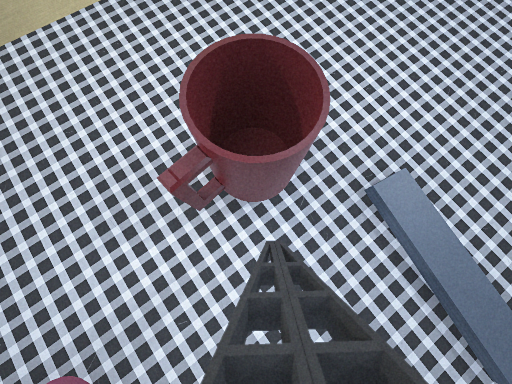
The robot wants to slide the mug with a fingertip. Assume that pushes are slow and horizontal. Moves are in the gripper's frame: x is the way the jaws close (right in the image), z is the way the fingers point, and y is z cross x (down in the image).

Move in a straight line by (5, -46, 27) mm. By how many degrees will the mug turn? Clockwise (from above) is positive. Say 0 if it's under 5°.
-12
